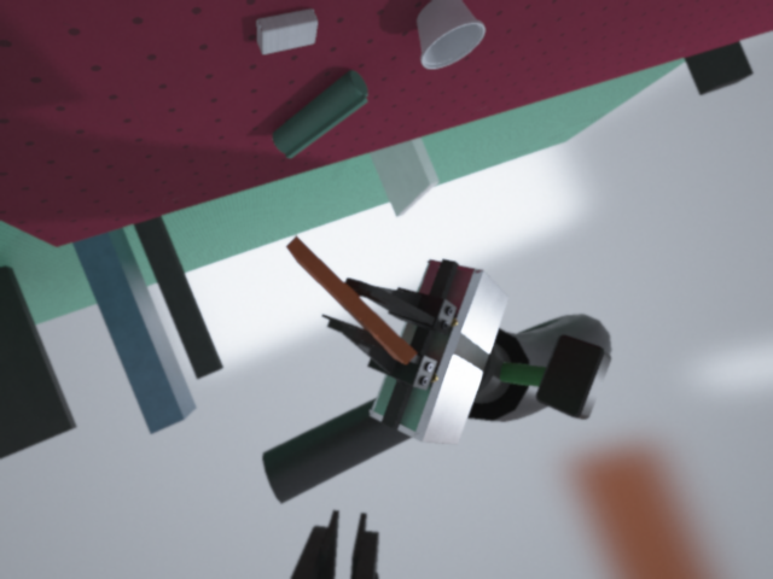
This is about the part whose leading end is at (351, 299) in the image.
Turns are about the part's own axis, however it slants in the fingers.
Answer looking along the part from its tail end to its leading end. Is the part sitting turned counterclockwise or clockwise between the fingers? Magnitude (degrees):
counterclockwise, 23°

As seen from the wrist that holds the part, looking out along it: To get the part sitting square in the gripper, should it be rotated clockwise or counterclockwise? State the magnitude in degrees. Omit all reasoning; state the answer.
clockwise, 23°

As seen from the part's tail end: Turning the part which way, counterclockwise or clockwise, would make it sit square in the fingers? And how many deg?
clockwise, 23°

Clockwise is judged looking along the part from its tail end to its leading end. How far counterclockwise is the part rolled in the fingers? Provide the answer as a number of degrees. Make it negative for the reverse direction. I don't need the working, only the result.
23
